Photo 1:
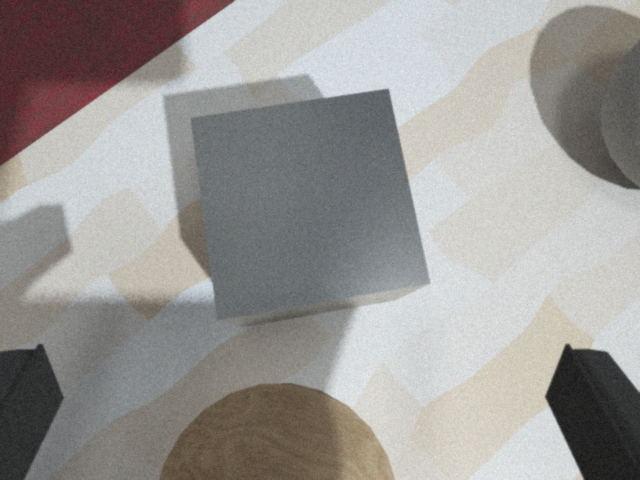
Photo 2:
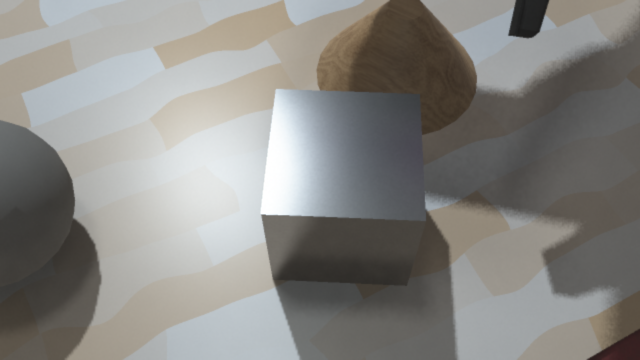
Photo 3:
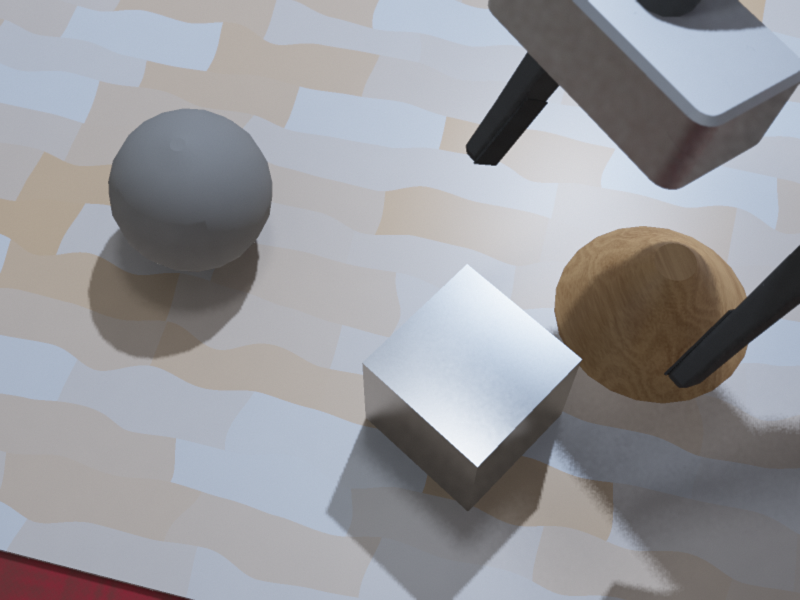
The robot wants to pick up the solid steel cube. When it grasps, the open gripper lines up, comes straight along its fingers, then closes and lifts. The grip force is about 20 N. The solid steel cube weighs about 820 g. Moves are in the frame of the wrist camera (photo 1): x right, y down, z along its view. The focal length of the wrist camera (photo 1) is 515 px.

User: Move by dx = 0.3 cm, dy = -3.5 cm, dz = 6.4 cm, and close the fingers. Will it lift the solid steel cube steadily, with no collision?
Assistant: Yes
